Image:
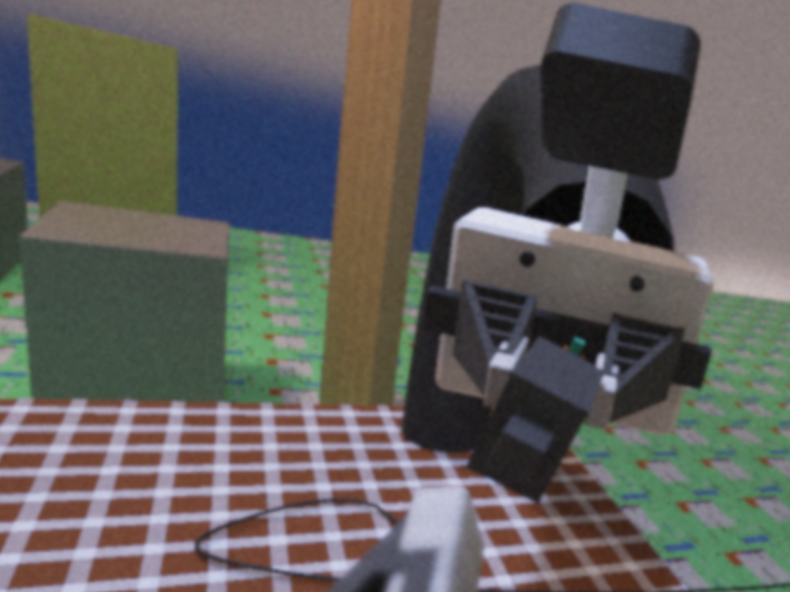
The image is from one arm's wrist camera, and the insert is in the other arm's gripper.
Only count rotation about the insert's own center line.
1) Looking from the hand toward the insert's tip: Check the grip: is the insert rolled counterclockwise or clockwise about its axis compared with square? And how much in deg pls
15 degrees counterclockwise
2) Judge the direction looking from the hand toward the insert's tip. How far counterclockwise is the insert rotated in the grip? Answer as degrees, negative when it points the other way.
15
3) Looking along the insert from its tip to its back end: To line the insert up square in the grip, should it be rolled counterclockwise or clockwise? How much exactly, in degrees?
15 degrees counterclockwise
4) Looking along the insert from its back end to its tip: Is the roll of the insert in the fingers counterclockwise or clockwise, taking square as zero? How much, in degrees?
15 degrees counterclockwise
